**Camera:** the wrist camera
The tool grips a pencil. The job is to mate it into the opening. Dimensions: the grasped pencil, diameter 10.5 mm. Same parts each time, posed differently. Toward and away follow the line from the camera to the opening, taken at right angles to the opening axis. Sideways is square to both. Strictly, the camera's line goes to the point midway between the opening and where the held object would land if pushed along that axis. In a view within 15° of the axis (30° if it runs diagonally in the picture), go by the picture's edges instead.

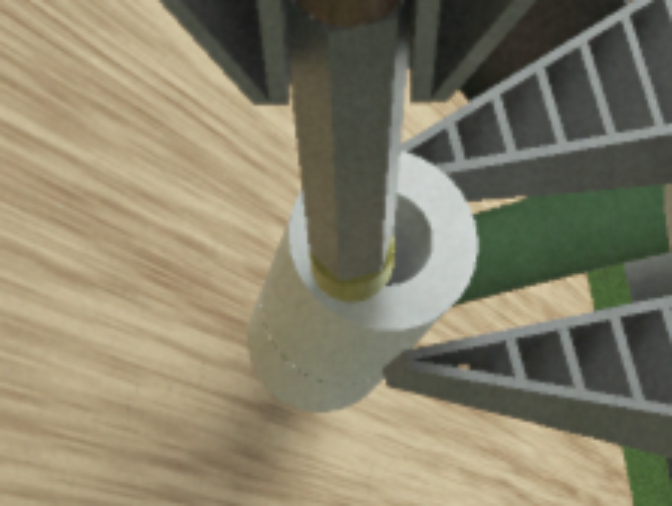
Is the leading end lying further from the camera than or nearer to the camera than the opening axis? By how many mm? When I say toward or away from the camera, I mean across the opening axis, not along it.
Nearer, 7.2 mm

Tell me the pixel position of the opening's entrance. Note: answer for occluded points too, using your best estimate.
[384, 237]

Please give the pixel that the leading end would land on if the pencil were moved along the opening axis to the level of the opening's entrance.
[346, 273]

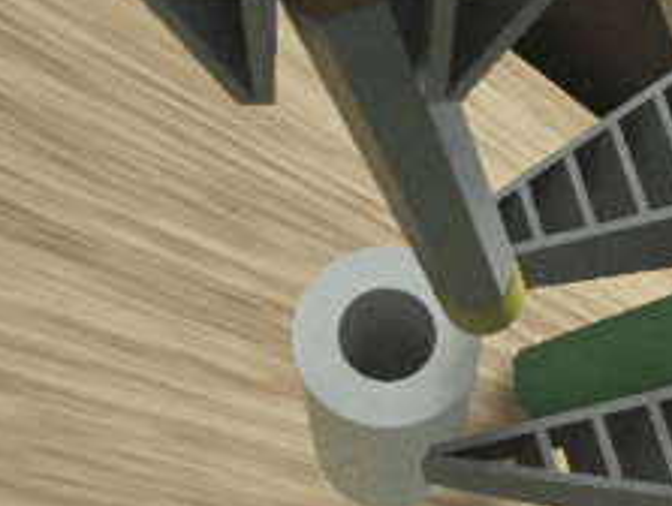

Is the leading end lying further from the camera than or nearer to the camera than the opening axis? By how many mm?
Further, 2.3 mm

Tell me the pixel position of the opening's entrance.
[386, 334]

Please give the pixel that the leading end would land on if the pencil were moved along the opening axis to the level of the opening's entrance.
[477, 327]

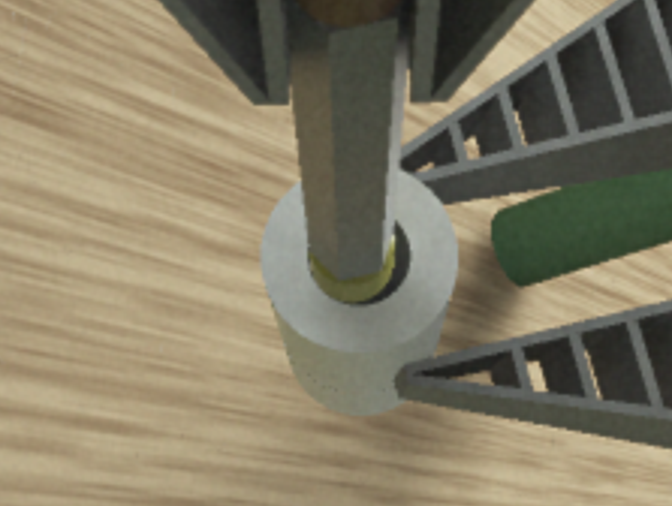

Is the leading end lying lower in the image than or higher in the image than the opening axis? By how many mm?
Lower, 1.3 mm

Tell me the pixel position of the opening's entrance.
[359, 255]

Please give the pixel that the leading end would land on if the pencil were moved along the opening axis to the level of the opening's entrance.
[351, 265]

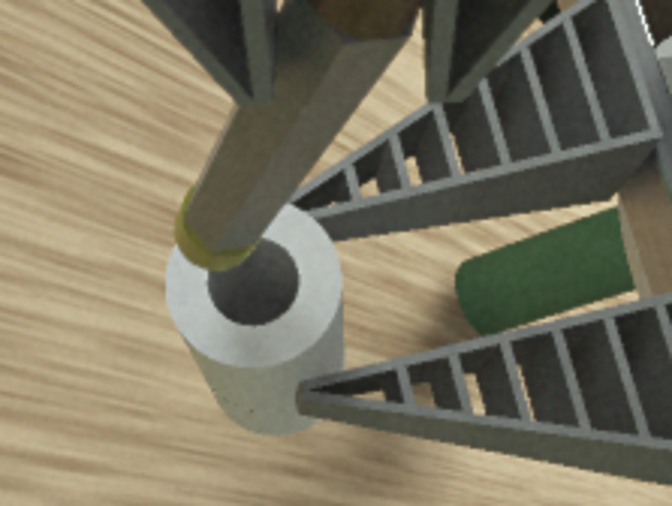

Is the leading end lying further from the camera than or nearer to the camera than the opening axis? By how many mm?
Further, 1.0 mm

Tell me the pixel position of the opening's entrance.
[253, 281]

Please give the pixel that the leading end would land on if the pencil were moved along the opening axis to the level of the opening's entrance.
[229, 281]

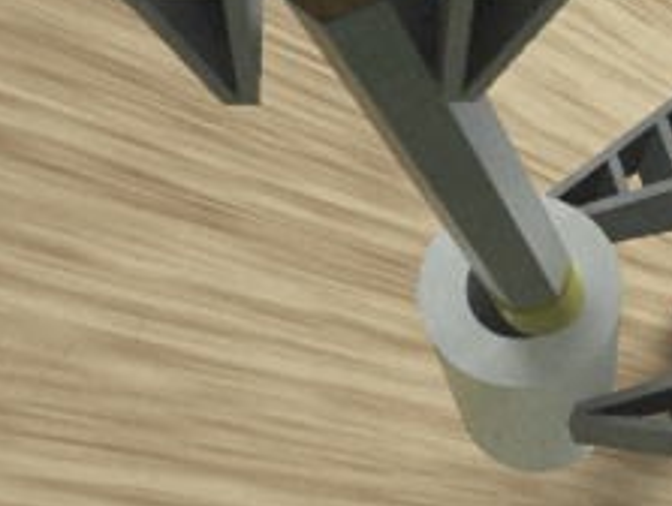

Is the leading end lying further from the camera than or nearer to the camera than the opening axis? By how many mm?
Nearer, 2.0 mm

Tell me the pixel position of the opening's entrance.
[518, 287]

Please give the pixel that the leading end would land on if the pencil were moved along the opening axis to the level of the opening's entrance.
[543, 300]

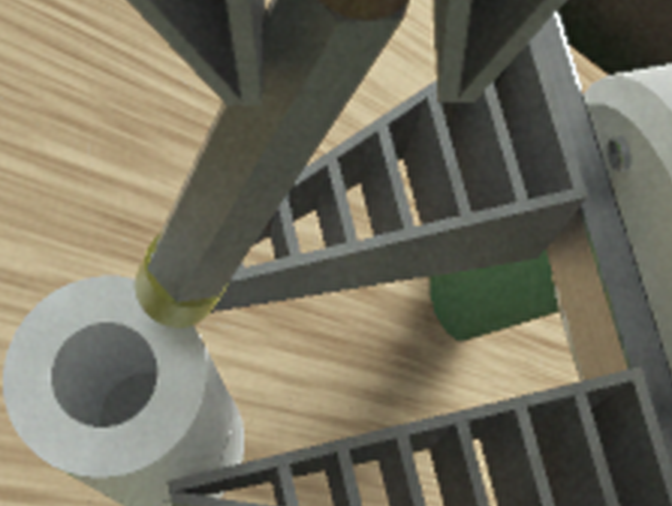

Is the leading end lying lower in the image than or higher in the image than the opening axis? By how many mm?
Higher, 10.3 mm

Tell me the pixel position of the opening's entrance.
[104, 374]

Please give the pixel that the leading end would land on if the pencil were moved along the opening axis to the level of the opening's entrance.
[176, 293]
